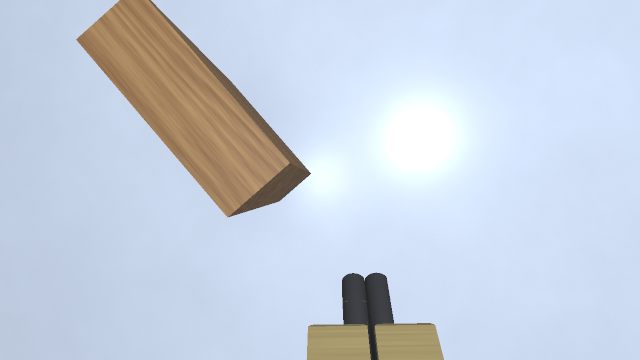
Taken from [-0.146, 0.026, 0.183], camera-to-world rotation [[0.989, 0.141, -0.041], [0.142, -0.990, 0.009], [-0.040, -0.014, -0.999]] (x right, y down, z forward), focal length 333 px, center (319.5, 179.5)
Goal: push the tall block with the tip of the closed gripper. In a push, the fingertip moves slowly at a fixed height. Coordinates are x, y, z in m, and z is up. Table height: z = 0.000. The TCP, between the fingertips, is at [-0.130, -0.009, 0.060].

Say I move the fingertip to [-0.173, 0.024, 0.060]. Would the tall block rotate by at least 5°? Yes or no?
No
